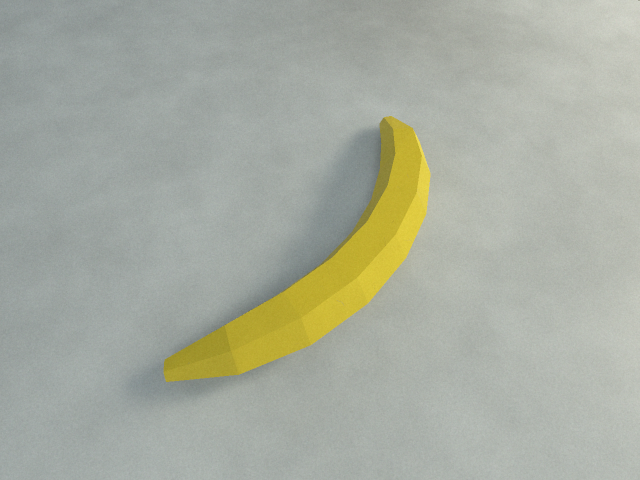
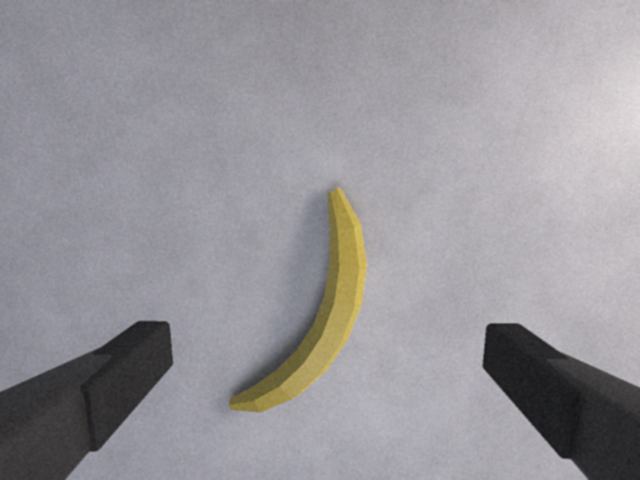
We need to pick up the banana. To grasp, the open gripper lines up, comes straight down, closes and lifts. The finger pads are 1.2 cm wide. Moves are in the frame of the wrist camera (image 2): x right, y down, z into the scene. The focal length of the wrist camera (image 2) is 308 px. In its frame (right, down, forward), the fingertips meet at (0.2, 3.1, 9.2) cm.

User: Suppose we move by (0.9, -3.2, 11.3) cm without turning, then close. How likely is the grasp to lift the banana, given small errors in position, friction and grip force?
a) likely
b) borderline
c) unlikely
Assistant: a

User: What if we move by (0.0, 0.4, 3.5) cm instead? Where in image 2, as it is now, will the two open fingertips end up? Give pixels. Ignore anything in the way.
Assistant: (213, 324) and (437, 326)

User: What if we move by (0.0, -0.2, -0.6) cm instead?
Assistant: (163, 343) and (493, 345)
